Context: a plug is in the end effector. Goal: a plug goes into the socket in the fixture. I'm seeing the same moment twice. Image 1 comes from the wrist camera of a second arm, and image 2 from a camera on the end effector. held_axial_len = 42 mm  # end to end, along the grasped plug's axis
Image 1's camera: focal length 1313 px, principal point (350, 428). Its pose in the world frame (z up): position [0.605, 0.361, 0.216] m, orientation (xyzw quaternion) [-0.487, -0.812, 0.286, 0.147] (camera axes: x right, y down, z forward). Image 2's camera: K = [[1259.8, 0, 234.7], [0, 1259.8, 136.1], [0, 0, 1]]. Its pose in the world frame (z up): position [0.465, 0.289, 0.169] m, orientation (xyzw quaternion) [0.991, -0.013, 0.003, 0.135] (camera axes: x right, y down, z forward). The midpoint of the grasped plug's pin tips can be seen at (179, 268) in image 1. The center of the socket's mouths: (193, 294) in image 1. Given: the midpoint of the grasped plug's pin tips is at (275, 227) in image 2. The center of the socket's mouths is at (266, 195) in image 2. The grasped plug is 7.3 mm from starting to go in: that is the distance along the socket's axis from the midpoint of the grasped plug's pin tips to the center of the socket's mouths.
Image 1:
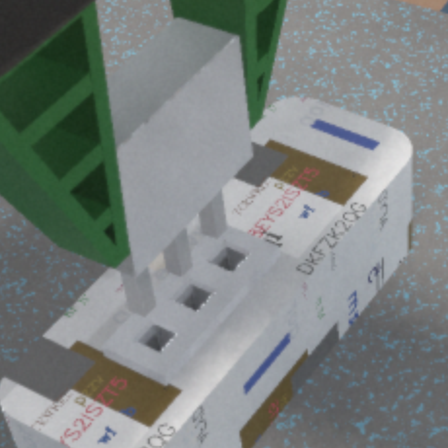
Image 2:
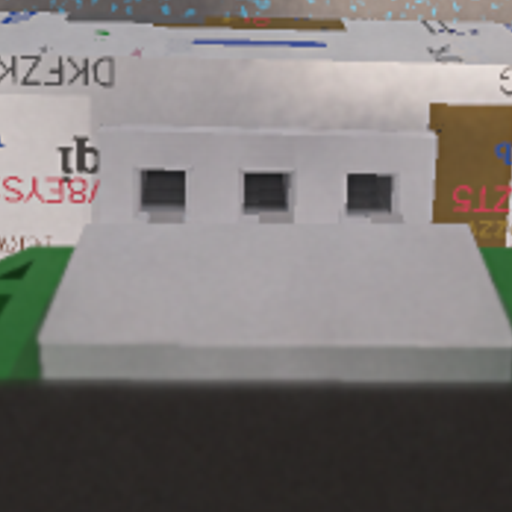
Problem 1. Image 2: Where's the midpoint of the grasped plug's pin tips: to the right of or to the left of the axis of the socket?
right
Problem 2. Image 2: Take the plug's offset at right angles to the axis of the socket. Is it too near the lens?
No
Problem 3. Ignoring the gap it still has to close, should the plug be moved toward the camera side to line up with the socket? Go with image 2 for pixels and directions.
Yes
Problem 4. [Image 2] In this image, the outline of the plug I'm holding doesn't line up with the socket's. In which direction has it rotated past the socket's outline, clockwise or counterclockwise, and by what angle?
Counterclockwise, 2°.
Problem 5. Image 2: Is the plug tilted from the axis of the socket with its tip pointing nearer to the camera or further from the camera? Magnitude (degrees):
nearer, 1 degree
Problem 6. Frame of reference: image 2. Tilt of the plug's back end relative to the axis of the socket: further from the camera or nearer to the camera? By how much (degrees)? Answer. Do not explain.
further, 1 degree
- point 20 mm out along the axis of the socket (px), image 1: (178, 219)
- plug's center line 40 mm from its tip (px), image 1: (146, 91)
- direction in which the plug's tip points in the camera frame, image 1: [0.04, 0.64, 0.77]
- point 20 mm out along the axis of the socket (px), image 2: (273, 257)
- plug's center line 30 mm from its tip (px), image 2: (275, 349)
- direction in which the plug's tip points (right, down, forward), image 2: [0.03, -0.29, 0.96]
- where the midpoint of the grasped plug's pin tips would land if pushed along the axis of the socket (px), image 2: (273, 206)
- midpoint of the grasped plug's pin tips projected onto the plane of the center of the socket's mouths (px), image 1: (185, 295)
